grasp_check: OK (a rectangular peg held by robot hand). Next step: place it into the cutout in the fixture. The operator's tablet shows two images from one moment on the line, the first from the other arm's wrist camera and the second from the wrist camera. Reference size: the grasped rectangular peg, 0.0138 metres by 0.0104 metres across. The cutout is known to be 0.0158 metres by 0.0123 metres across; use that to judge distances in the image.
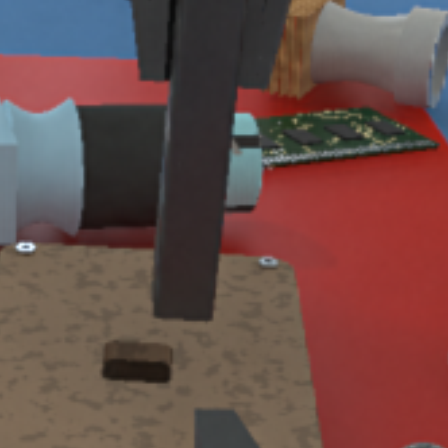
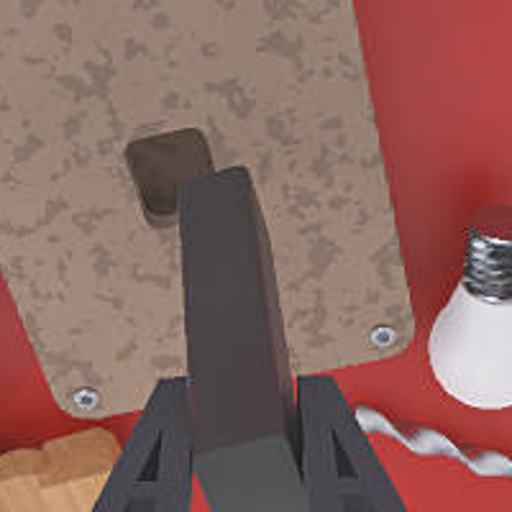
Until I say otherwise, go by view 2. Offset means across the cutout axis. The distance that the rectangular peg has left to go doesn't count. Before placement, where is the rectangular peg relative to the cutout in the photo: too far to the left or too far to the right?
It's too far to the right.

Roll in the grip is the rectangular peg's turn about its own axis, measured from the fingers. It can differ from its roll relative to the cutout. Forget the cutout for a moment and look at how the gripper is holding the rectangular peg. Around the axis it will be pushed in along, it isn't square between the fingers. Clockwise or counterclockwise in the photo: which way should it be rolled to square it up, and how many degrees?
clockwise, 15 degrees

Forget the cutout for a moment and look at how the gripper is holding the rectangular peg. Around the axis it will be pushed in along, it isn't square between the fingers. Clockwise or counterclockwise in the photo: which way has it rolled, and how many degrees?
counterclockwise, 15 degrees

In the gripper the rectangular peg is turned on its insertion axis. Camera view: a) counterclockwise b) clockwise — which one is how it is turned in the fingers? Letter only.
a

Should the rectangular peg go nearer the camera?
No
